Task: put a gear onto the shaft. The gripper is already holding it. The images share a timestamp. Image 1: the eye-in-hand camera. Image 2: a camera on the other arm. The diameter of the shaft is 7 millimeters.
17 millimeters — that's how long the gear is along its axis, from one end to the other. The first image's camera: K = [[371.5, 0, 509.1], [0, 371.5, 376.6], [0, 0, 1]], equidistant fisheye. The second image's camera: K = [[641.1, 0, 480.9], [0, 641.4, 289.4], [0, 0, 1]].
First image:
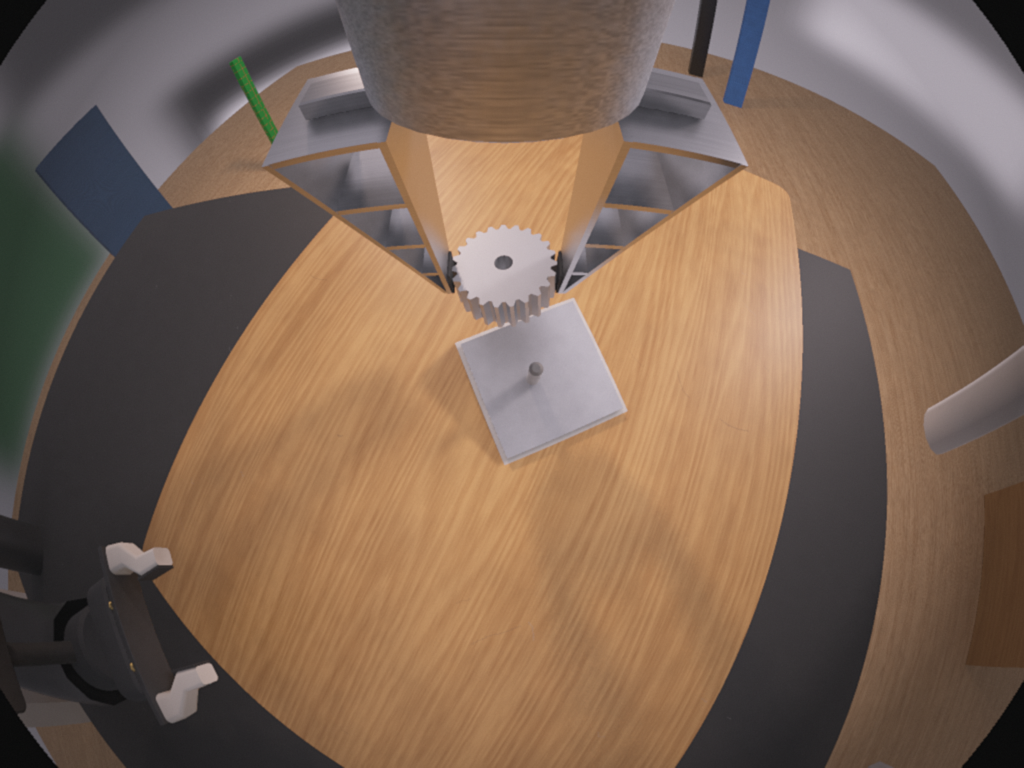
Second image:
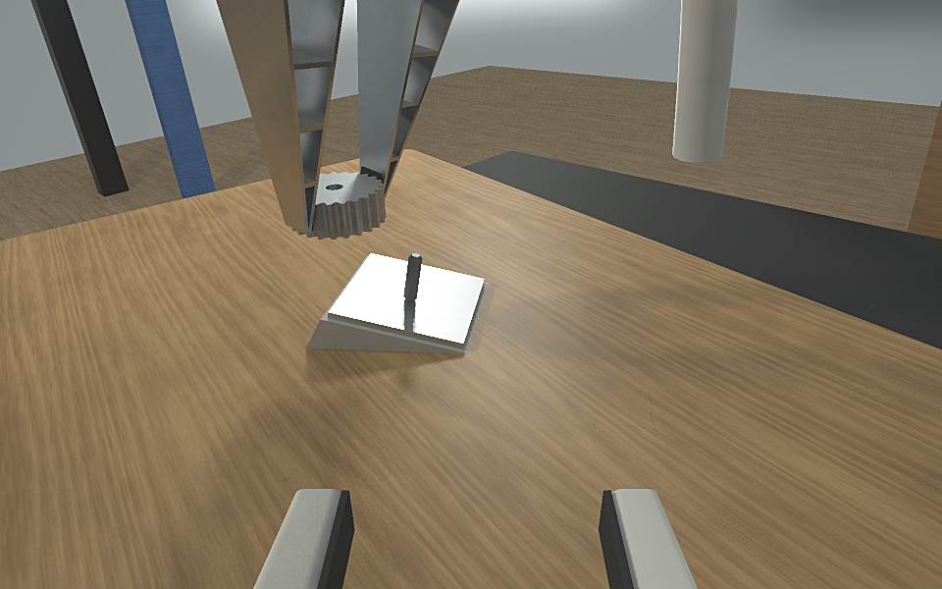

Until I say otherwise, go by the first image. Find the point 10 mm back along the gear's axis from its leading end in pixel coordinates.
(504, 272)
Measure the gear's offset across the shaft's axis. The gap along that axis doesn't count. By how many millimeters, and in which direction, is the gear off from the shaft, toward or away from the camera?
36.6 mm away from the camera
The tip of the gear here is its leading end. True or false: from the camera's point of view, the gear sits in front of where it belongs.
False
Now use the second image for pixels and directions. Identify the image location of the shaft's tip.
(415, 255)
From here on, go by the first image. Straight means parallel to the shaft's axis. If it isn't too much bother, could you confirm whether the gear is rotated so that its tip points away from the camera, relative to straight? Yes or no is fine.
No
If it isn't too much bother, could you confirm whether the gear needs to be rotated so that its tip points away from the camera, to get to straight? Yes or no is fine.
Yes
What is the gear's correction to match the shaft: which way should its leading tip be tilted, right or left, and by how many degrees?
Left, 5.9 degrees
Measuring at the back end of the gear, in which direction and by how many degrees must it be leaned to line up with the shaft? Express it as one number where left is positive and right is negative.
-5.9°
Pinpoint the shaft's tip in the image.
(536, 368)
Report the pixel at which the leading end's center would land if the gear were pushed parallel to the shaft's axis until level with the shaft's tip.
(506, 292)
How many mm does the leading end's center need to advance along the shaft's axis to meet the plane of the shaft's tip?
8.5 mm
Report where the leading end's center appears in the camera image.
(506, 284)
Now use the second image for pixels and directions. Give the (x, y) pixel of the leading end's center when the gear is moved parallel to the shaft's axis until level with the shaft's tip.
(337, 235)
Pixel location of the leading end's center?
(338, 220)
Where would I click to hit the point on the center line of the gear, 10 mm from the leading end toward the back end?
(336, 201)
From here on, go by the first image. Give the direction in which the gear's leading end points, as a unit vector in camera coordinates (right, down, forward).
[0.07, 0.36, 0.93]
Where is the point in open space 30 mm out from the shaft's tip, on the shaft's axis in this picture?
(542, 350)
